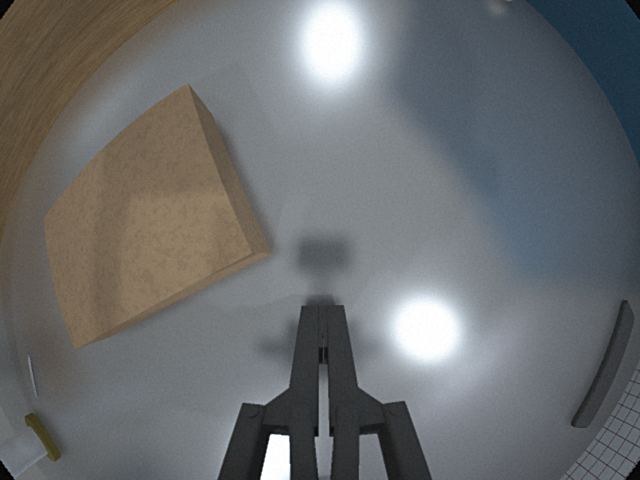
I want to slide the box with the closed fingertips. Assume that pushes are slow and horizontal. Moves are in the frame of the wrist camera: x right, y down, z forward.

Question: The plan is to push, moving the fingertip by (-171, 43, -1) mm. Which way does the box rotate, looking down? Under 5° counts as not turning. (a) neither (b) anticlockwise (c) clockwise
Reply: a

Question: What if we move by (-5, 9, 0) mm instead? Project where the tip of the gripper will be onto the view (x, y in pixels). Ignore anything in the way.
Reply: (312, 333)

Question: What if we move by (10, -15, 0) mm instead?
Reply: (344, 284)
